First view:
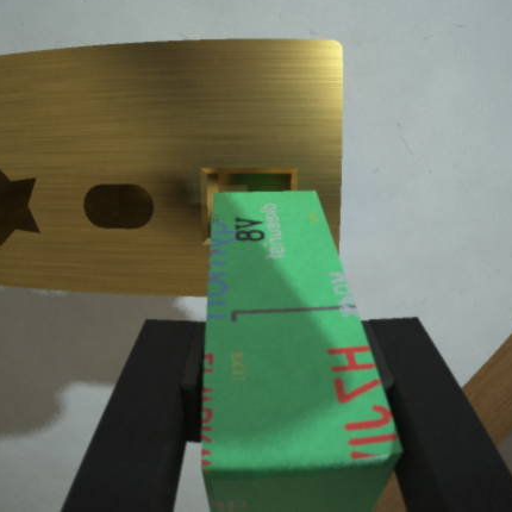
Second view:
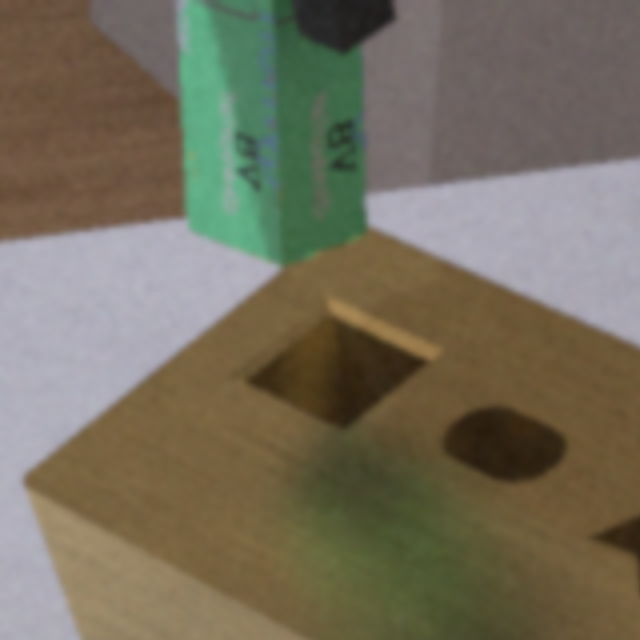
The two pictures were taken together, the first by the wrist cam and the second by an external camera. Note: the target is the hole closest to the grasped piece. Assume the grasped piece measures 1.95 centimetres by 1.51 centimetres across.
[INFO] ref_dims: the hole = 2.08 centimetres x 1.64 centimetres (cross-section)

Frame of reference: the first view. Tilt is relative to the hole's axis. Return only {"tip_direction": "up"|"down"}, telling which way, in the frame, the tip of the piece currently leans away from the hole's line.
{"tip_direction": "up"}
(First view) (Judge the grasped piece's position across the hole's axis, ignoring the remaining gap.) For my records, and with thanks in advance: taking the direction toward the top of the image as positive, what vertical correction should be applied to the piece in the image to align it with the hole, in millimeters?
-0.8 mm
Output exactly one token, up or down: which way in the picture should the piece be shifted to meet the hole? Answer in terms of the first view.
down
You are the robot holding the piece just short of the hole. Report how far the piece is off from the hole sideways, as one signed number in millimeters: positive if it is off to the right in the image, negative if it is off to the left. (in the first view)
+3.6 mm
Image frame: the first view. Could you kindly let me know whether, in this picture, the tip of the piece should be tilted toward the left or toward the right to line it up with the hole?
The tip should be tilted toward the right.
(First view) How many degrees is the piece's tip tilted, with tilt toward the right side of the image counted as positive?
-4°
